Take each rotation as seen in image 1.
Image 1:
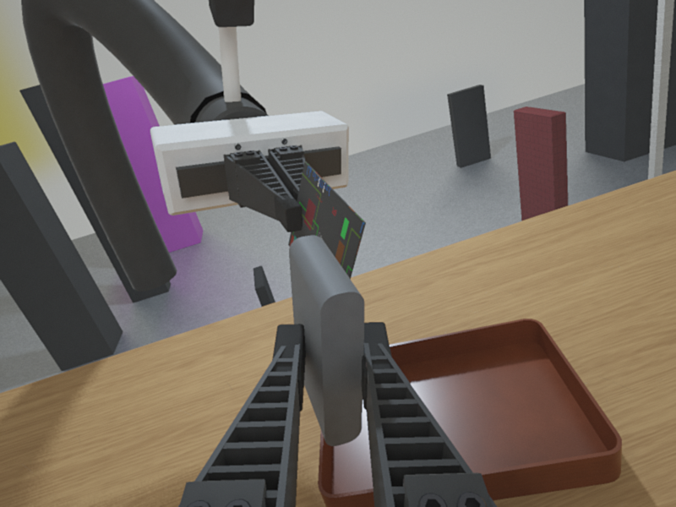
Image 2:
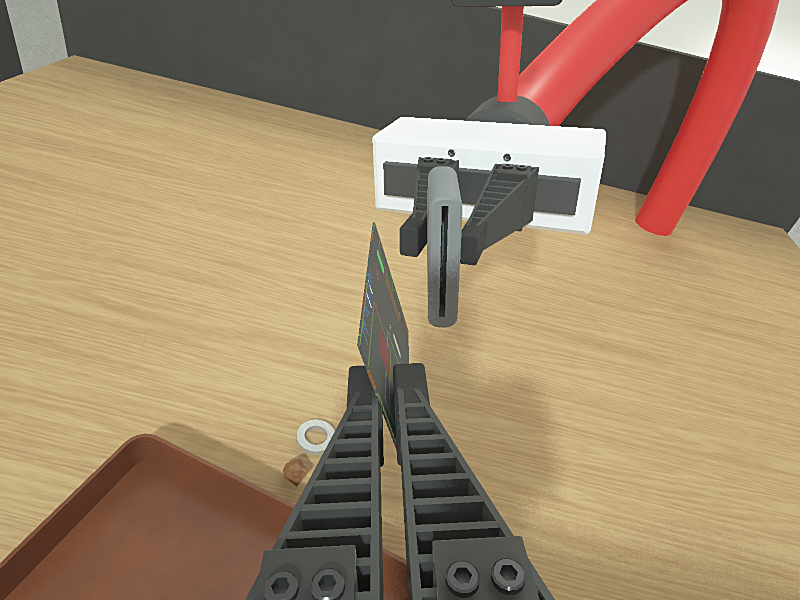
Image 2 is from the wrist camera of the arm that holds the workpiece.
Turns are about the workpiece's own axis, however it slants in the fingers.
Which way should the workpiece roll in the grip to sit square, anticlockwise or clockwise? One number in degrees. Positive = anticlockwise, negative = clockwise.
14
